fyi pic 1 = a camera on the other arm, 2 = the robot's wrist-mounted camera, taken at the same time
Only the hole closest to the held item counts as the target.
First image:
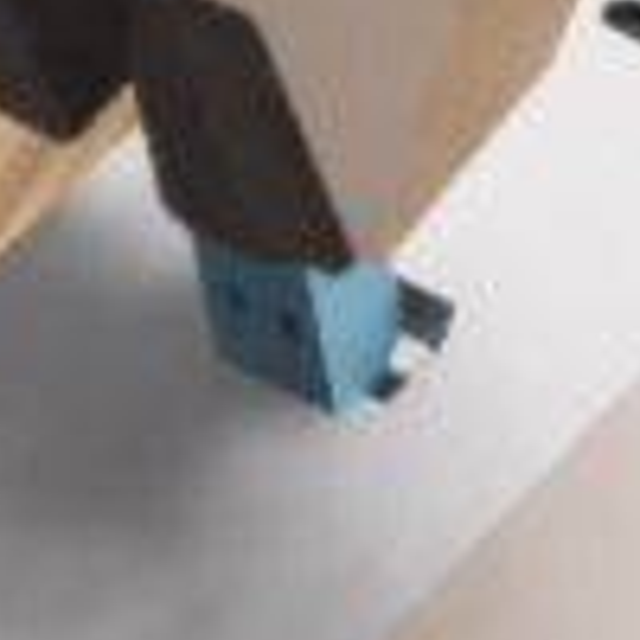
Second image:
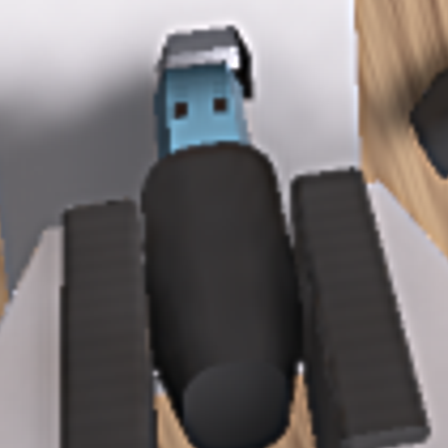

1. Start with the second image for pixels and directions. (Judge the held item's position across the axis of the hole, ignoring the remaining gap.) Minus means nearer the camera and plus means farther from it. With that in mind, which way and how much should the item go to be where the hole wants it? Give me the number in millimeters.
-2.8 mm

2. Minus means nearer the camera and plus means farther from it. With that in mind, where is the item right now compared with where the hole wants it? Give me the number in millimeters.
+2.8 mm

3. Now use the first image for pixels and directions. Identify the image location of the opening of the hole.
(367, 326)

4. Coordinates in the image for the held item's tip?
(321, 350)

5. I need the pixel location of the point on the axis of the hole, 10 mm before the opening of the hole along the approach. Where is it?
(340, 184)

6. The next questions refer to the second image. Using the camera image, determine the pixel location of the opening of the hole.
(204, 67)

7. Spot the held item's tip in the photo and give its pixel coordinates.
(197, 96)

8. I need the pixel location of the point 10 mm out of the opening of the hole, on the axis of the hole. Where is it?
(216, 151)

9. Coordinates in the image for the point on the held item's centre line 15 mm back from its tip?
(214, 233)

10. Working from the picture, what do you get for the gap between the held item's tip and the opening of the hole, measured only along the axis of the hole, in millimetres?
0.2

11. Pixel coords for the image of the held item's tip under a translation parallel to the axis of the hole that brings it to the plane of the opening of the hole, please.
(197, 95)

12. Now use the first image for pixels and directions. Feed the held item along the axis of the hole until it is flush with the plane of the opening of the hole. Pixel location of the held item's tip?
(321, 352)

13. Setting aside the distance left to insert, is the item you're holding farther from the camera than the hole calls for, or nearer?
Nearer

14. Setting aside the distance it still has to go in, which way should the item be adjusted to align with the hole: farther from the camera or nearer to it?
Farther
